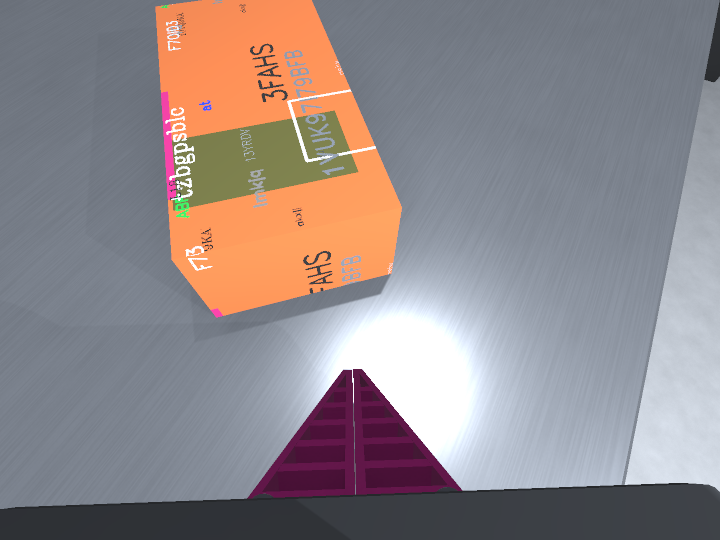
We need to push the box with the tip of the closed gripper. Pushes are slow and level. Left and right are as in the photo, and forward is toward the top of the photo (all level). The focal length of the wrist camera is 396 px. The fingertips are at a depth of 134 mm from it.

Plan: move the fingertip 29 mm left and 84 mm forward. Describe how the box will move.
It slides along with almost no turn.

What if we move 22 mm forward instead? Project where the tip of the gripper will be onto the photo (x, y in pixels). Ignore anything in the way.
(353, 328)

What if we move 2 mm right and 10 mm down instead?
(358, 395)

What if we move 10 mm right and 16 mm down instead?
(379, 400)

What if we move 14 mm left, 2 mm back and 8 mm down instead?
(312, 401)

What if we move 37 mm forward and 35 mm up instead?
(353, 240)
